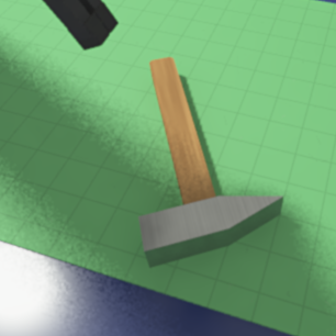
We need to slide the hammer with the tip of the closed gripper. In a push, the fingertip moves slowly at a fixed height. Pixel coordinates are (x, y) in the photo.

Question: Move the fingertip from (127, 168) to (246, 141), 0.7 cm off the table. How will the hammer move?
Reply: It slides, and turns clockwise by about 50° (seen from above).
